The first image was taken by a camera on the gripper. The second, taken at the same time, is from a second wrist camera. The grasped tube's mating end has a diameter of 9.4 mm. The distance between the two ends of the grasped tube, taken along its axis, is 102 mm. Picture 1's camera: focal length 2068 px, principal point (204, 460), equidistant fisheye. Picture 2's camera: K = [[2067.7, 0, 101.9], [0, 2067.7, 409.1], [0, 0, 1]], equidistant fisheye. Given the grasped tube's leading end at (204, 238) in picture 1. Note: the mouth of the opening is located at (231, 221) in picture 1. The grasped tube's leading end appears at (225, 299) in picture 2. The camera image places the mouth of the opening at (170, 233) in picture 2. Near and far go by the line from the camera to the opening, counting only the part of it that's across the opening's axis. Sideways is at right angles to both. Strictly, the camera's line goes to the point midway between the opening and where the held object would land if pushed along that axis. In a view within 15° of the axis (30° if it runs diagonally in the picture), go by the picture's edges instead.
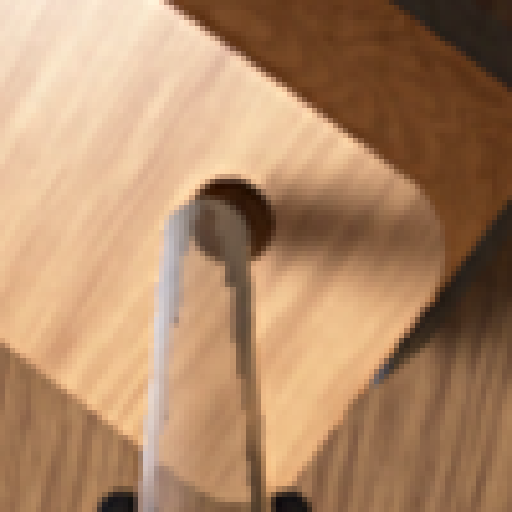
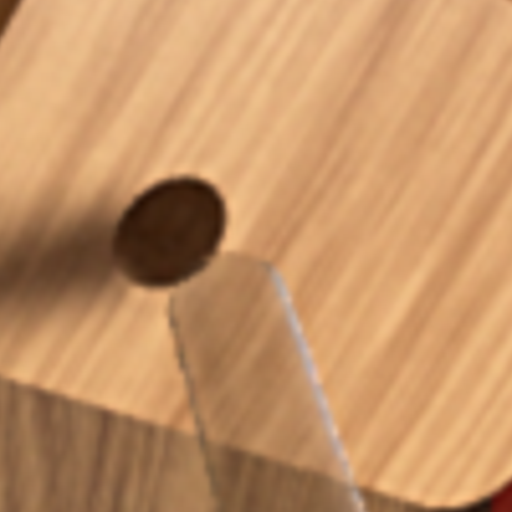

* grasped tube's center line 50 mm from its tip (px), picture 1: (204, 397)
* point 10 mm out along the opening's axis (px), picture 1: (202, 244)
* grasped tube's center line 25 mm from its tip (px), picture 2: (285, 496)
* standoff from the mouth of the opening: 9.8 mm
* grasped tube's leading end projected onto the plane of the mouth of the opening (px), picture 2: (168, 240)
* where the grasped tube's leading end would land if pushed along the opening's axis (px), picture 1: (232, 216)

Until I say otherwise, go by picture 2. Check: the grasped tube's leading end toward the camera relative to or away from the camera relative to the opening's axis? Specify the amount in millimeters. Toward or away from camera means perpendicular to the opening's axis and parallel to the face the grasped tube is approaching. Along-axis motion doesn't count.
away, 0.4 mm

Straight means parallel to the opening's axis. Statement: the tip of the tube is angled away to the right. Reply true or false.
true

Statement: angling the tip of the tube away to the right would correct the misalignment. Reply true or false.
false

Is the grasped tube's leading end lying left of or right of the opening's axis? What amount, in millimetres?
left, 0.5 mm

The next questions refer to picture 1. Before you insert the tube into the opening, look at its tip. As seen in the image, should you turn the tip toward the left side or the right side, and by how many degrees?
The right side, 19 degrees

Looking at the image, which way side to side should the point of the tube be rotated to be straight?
Right
